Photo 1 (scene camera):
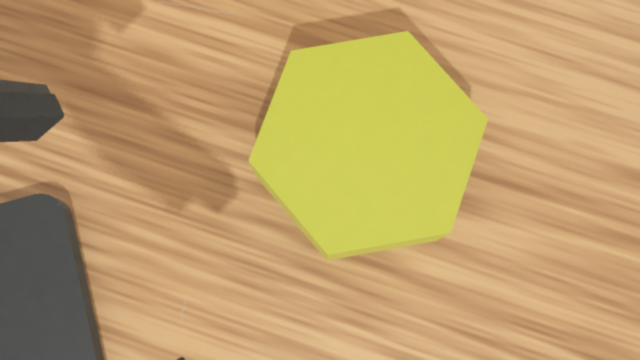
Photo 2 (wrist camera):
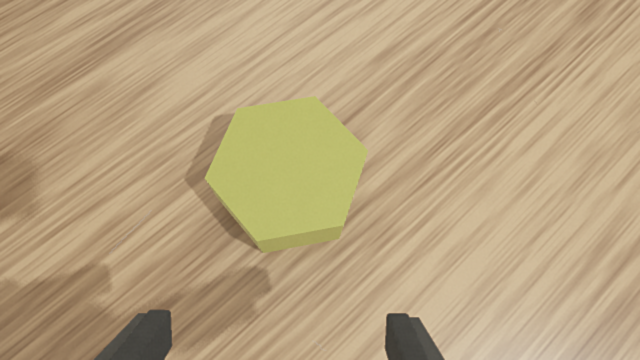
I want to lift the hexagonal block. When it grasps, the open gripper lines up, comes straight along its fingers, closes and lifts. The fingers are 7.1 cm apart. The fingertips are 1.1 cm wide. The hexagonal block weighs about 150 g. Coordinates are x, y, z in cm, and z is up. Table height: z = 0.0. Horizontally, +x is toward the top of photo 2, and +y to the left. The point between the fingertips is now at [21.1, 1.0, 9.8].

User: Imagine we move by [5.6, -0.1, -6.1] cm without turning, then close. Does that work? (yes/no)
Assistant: no

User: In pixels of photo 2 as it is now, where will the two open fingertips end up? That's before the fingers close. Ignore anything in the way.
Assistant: [223, 214] and [362, 217]

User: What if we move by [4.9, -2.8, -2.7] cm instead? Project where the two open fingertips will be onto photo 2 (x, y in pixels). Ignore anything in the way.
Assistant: [268, 211] and [432, 214]

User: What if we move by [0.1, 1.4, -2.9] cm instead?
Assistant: [156, 328] and [336, 330]
